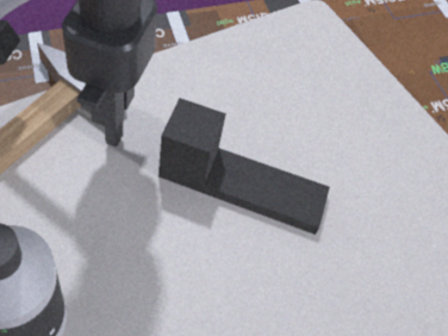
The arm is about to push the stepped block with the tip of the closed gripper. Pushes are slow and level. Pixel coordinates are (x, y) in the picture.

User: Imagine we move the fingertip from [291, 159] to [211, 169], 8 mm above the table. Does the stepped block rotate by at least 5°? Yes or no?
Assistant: Yes
